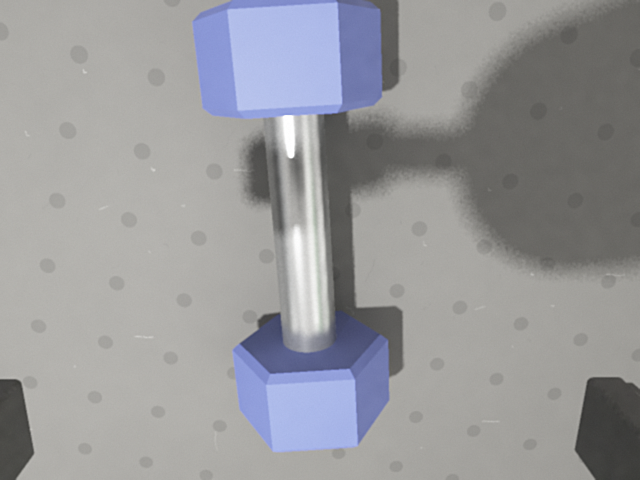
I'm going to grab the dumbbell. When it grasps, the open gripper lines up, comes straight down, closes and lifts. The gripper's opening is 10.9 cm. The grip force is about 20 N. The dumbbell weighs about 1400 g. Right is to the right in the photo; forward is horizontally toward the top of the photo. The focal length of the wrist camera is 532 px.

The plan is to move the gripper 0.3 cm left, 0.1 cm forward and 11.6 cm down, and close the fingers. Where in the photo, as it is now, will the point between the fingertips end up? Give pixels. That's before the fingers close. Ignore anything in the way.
(299, 238)

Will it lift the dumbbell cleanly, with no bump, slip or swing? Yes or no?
No
